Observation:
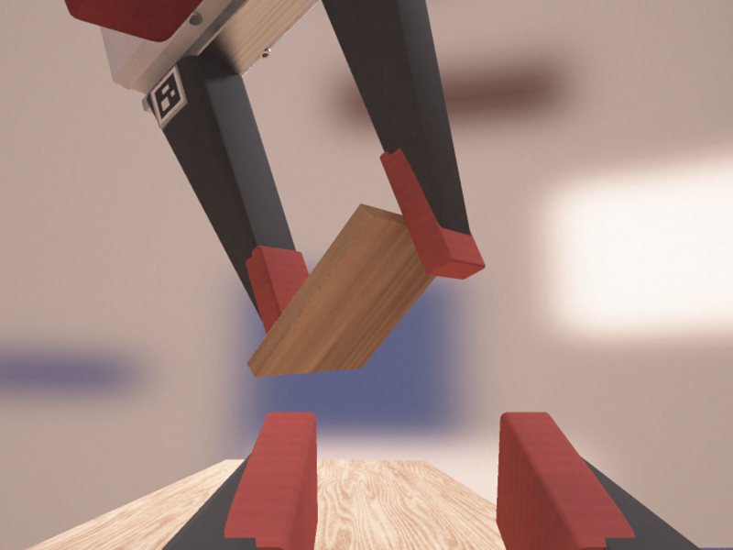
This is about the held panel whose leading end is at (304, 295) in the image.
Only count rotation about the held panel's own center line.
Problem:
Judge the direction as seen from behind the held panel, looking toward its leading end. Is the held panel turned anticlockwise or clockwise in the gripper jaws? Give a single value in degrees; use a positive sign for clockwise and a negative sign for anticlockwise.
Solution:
21
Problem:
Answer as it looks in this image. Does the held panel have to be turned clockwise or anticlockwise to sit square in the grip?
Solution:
clockwise
